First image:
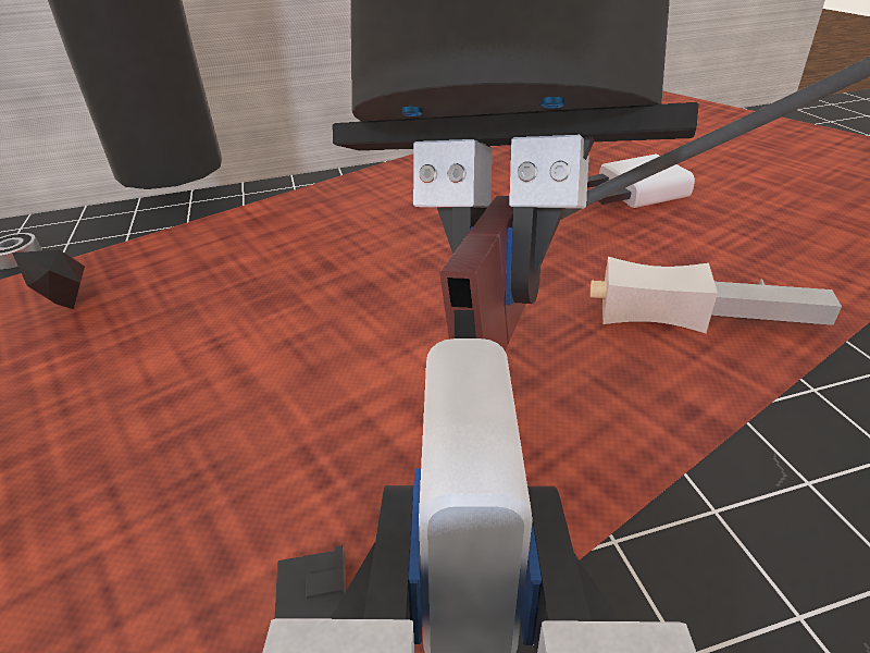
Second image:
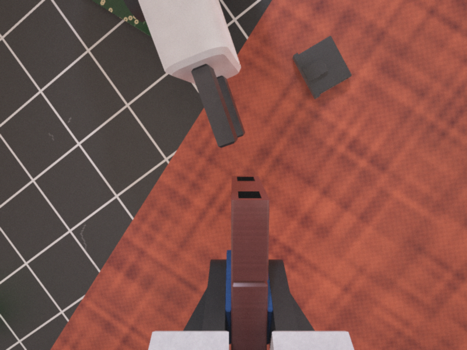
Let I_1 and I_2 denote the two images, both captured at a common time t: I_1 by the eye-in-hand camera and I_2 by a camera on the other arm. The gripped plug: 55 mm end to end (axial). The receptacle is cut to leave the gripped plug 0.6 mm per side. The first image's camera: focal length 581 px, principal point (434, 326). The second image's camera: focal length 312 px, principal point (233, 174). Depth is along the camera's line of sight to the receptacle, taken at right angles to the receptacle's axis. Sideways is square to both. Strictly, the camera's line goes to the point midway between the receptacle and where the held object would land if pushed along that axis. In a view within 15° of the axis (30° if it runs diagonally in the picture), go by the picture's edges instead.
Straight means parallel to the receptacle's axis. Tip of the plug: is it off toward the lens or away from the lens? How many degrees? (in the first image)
Away from the lens, 9.7°
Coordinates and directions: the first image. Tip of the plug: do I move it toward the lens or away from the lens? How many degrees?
Toward the lens, 9.7°
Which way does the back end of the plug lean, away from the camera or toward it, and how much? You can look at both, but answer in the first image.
Toward the camera, 9.7 degrees.
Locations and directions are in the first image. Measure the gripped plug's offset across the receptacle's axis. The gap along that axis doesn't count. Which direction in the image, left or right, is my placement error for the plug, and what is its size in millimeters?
Right, 3.0 mm
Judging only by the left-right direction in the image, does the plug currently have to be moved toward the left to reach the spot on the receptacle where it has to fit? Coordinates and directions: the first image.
Yes
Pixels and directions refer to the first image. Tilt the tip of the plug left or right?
Right
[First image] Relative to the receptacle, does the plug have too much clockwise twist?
Yes.
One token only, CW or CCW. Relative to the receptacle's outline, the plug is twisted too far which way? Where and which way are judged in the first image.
CW
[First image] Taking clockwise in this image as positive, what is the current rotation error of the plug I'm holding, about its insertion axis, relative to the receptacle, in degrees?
+7.1°
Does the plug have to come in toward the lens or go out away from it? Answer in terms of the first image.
out
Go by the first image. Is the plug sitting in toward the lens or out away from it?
in
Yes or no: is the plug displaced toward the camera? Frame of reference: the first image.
Yes
